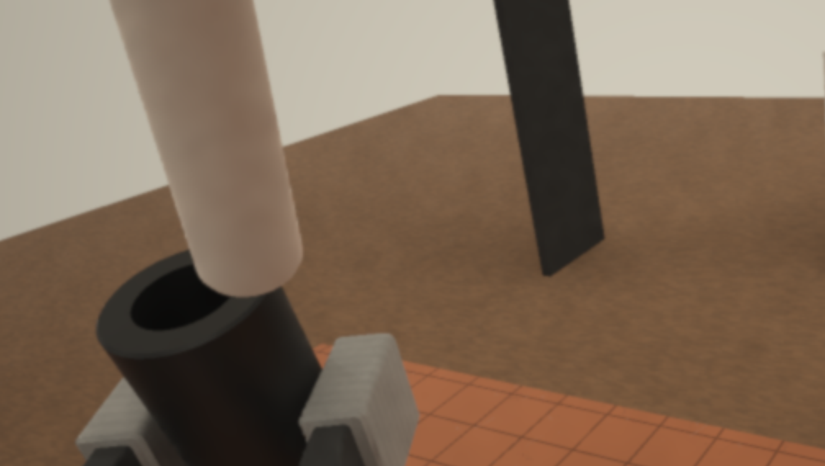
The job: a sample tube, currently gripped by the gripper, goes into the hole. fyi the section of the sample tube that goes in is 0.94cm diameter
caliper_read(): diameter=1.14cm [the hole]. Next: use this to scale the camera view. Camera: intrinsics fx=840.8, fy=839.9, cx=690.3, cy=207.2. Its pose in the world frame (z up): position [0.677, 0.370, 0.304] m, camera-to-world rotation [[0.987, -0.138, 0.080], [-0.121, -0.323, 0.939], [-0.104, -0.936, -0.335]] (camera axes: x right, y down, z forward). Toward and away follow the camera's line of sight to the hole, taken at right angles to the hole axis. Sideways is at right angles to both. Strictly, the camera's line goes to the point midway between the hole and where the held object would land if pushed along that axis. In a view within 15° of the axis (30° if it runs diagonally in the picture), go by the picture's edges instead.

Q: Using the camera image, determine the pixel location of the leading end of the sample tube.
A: (252, 264)
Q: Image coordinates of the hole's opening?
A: (185, 294)
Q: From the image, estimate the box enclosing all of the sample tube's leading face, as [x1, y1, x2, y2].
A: [204, 234, 298, 296]
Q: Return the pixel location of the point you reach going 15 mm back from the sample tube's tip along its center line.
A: (221, 145)
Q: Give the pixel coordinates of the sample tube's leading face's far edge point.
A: (238, 238)
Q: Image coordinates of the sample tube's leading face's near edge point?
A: (267, 292)
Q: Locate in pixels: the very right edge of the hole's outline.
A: (236, 271)
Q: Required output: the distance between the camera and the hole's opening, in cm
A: 11.2 cm
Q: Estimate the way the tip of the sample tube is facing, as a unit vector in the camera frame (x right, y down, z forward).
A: [-0.16, 0.74, 0.66]
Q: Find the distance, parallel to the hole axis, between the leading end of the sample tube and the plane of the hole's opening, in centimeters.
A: 1.05 cm
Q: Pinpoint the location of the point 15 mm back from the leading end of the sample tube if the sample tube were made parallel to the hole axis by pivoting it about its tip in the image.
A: (187, 137)
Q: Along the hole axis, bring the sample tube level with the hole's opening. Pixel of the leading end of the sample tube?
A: (289, 338)
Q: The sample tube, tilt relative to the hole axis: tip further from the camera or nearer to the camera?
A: Further
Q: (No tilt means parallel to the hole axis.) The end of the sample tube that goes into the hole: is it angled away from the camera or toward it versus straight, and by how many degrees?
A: Away from the camera, 11°
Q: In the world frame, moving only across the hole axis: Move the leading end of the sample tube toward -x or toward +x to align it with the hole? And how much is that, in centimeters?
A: 1.38 cm -x
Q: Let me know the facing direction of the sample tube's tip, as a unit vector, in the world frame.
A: [-0.21, 0.40, -0.89]
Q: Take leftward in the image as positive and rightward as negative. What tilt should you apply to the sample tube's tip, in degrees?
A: -7°
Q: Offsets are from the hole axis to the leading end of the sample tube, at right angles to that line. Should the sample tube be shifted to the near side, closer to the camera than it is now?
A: No
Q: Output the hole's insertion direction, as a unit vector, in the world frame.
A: [0.00, 0.31, -0.95]
